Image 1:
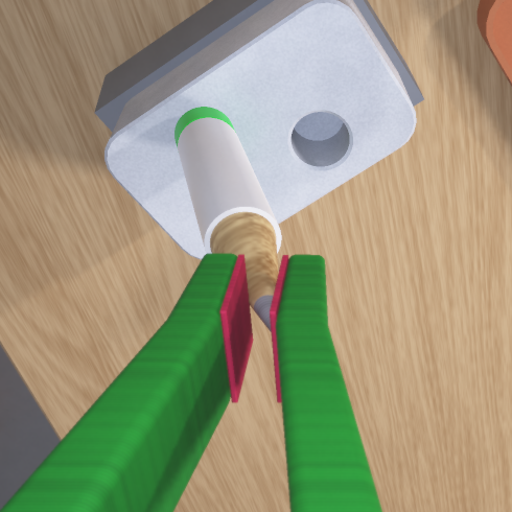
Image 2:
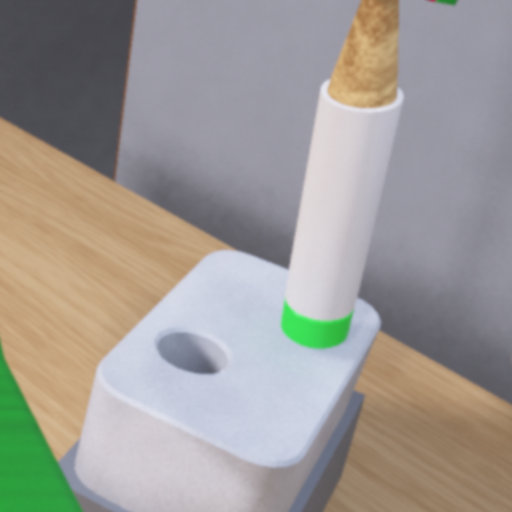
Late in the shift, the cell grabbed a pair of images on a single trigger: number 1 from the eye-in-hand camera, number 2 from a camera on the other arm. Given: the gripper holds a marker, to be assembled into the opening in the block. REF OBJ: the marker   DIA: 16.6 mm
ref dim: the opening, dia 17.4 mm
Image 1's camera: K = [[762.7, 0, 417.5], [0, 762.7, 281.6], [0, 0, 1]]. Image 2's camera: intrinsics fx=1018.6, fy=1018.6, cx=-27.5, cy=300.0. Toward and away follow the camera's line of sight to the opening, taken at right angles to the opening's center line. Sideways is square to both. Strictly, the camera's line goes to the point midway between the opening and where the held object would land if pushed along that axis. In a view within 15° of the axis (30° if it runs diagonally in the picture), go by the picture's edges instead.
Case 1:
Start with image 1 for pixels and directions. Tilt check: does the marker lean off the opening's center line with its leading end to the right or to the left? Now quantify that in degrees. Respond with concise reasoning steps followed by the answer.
Leading end at (204, 133)
50 mm back along its center line: (231, 209)
If it were straight, that would be at (188, 215)
The difference has a component of 43.4 px to the right
At about 4.46 px/mm, that's 43.4 / 4.46 = 9.7 mm
Its back end leans asin(9.7 / 50) = 11° that way, so its leading end points to the left
=> 11° left
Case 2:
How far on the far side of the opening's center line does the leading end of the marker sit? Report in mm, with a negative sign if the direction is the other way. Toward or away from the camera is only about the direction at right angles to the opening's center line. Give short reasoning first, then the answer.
Image 1: leading end at (204, 133), opening at (320, 141)
Image 2: leading end at (313, 329), opening at (193, 349)
Let g be the gap along the axis, d the offset away from image 1's camera, and s the offset to the right in image 1
s ≈ -33.3 mm
In image 1 it looks -5.8 mm out along the axis: 0.38 g + 0.91 d + 0.17 s = -5.8
In image 2 it looks 13.4 mm out along the axis: 0.83 g + 0.43 d - 0.34 s = 13.4
Solving: g = 3.3 mm, d = -1.5 mm
=> -1.5
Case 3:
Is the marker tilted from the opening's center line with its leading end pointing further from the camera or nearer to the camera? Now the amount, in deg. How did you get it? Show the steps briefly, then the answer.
If it were straight, the marker would be seen about 22° from end-on
It's seen about 21° from end-on
Its back end leans 22 - 21 = 1° nearer to the camera, so its leading end points further from the camera
=> 1° further
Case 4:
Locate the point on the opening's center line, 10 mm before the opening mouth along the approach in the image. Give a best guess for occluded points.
(322, 154)
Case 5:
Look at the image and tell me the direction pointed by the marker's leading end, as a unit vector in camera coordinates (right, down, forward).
[-0.35, -0.51, 0.79]
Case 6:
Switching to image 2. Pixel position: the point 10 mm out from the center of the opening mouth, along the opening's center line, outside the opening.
(203, 316)
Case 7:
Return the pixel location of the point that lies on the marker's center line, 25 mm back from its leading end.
(329, 250)
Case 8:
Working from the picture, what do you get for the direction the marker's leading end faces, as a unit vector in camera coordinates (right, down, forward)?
[0.06, 0.78, 0.63]
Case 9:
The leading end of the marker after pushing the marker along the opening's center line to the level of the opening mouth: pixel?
(309, 340)
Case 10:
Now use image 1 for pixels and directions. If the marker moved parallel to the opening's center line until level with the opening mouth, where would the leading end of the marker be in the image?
(205, 129)
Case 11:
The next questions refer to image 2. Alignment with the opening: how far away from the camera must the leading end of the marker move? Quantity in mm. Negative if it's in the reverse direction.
-21.1
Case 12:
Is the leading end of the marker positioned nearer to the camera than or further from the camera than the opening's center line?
further
